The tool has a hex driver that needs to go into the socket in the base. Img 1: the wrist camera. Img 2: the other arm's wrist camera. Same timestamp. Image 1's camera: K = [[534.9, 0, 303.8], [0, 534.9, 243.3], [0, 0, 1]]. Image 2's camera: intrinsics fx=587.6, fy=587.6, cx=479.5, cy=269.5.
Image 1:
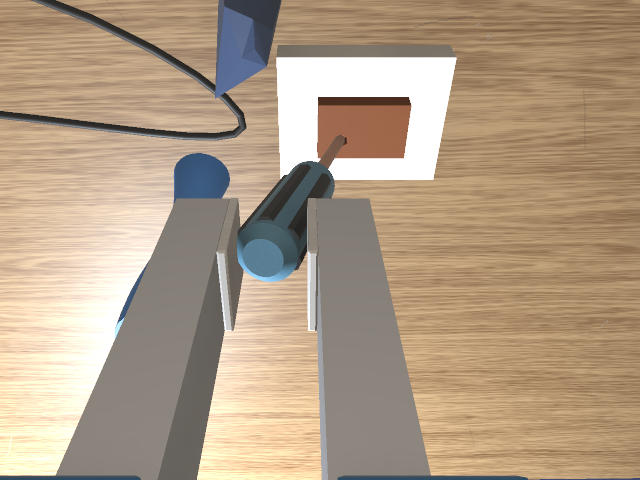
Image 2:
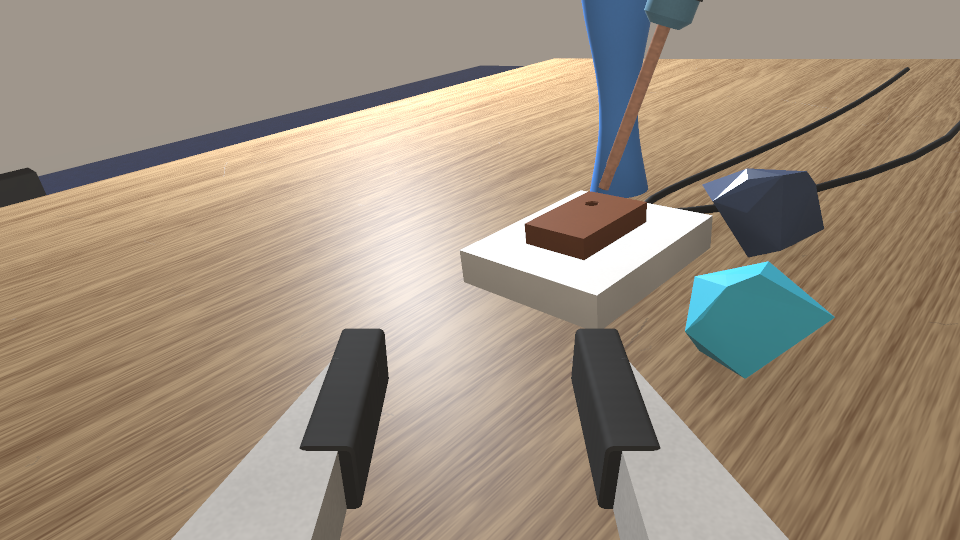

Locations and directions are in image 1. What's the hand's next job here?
Tilt the hex driver's tail end 10.3° right and 17.8° away from the camera, pivoting on its tip. Move the hex driver 1 mm right and 5 mm away from the camera. Then push it straight in.
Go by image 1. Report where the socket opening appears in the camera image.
(342, 140)
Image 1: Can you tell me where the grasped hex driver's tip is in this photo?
(340, 139)
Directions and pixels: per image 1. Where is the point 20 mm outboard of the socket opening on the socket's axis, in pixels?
(344, 163)
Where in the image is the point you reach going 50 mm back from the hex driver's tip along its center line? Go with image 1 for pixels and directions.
(319, 171)
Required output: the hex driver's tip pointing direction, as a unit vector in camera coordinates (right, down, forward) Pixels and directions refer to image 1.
[0.22, -0.41, 0.88]
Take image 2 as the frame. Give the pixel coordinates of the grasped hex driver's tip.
(603, 188)
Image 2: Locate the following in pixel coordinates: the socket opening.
(592, 203)
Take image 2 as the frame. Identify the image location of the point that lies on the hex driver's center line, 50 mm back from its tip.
(651, 59)
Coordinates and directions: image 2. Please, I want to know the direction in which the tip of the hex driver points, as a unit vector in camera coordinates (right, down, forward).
[-0.24, 0.85, 0.47]
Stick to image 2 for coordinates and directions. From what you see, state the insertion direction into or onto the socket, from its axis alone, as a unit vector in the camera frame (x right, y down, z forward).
[0.11, 0.89, 0.44]
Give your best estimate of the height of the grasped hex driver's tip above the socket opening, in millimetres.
7 mm
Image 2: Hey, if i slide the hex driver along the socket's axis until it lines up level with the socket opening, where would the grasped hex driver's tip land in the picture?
(603, 204)
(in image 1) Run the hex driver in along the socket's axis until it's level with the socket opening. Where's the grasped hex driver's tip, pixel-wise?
(339, 131)
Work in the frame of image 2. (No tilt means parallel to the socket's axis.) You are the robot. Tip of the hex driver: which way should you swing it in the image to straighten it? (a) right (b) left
a
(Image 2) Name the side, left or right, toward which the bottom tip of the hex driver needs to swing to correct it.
right
